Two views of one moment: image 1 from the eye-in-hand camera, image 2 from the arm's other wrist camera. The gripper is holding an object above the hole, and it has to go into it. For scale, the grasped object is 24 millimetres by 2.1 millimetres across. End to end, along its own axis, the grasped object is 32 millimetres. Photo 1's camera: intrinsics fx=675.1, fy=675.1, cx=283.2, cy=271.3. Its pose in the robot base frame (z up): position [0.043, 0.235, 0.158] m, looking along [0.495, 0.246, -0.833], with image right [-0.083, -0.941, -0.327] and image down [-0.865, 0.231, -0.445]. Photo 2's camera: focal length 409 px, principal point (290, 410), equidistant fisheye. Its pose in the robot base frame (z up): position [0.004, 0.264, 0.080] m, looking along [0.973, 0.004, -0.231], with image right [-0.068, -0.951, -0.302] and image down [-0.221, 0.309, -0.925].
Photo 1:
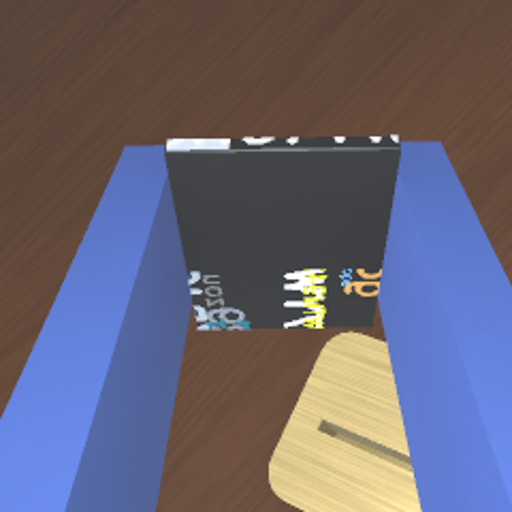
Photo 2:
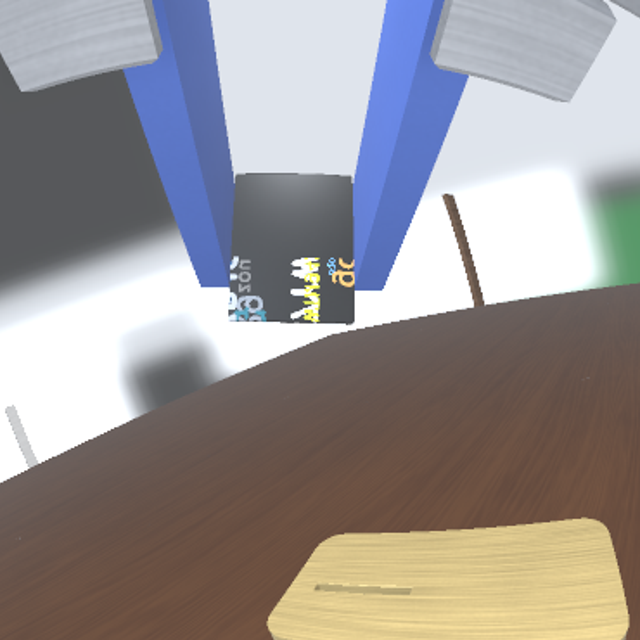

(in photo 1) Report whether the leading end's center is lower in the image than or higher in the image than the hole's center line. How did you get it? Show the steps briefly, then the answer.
Leading end at (285, 323), hole at (369, 445)
Gap along the axis ≈ 62.5 mm
Pushed straight in, it lands at (379, 433)
Its miss has a component of 10.8 px up in the image
Scale that way ≈ 4.65 px/mm
Offset = 10.8 / 4.65 = 2.3 mm
Answer: Higher
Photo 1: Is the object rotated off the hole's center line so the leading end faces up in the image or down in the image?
Down
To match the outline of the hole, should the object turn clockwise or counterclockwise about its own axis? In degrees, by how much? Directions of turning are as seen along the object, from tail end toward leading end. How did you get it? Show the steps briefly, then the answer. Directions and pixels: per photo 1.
Across its leading end, its midline runs from (198, 324) to (371, 321)
Matched to the hole, that would run from (212, 290) to (364, 358)
So it's rolled about 30° counterclockwise
Answer: Clockwise, 30°
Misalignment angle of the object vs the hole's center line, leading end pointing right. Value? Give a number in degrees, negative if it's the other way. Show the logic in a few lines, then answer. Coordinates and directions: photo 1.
Leading end at (285, 323)
30 mm back along its center line: (282, 157)
If it were straight, that would be at (189, 210)
The difference has a component of 85.8 px right
At about 9.18 px/mm, that's 85.8 / 9.18 = 9.3 mm
Its tail end leans asin(9.3 / 30) = 18° that way, so its leading end points left
Answer: -18
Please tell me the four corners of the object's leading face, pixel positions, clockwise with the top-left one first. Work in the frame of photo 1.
(199, 318), (371, 315), (372, 328), (198, 330)
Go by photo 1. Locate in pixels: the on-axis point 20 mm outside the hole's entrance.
(345, 421)
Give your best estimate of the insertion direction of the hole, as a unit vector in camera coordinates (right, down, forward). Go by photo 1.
[0.33, 0.45, 0.83]
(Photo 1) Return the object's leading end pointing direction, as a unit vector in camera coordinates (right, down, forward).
[0.01, 0.63, 0.77]
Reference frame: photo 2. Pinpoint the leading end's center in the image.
(291, 322)
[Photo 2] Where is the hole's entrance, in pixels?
(360, 589)
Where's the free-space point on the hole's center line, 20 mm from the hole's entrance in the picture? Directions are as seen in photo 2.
(339, 521)
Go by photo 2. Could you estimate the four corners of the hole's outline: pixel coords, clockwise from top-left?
(317, 582), (411, 586), (408, 594), (313, 589)
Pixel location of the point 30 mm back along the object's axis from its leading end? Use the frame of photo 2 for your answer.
(293, 183)
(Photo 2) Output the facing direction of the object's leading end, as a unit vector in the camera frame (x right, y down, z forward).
[-0.02, 1.00, 0.06]
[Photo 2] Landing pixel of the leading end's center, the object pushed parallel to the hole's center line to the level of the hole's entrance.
(369, 580)
